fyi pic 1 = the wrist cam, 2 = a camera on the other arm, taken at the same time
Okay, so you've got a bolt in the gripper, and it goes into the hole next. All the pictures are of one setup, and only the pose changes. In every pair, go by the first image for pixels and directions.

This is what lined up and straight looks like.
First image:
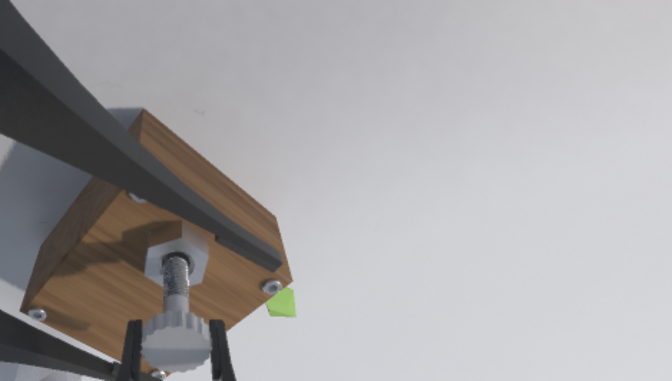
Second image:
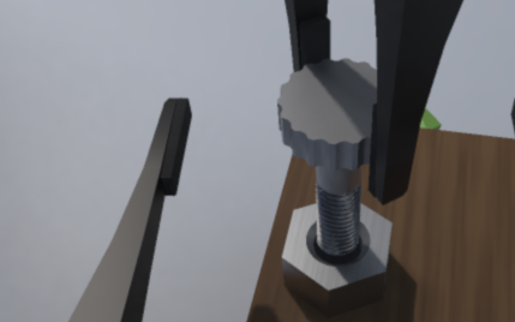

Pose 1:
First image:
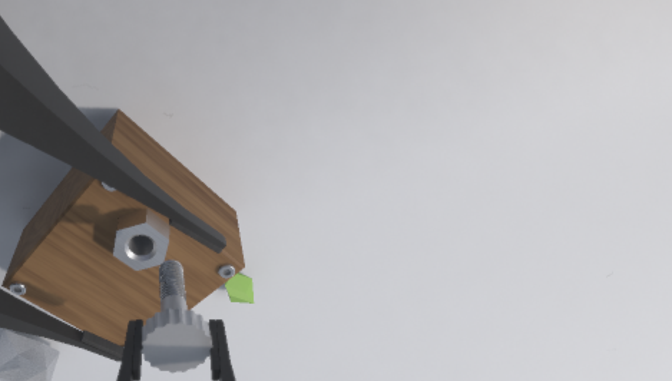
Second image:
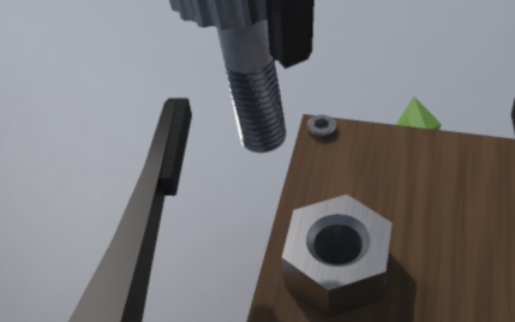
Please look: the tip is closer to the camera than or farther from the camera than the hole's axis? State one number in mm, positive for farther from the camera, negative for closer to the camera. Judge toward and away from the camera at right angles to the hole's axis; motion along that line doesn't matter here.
-8.8

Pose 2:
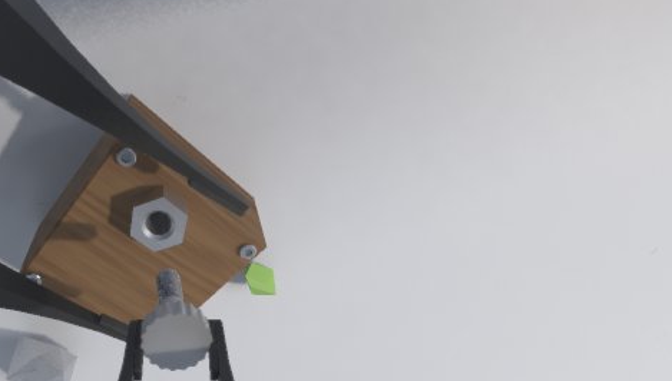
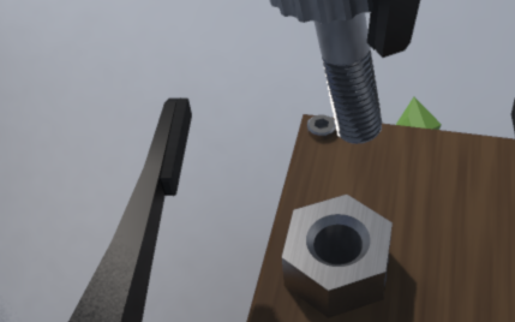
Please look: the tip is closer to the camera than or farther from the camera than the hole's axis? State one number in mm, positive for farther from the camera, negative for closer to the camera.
6.1
